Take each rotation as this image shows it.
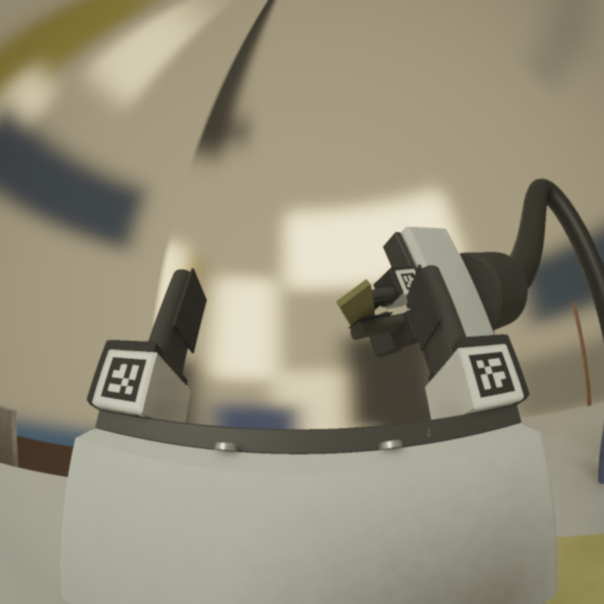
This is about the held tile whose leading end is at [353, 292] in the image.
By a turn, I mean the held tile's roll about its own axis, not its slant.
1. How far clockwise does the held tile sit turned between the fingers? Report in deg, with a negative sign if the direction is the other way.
-19
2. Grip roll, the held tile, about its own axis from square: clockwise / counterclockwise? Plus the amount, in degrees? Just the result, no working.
19° counterclockwise
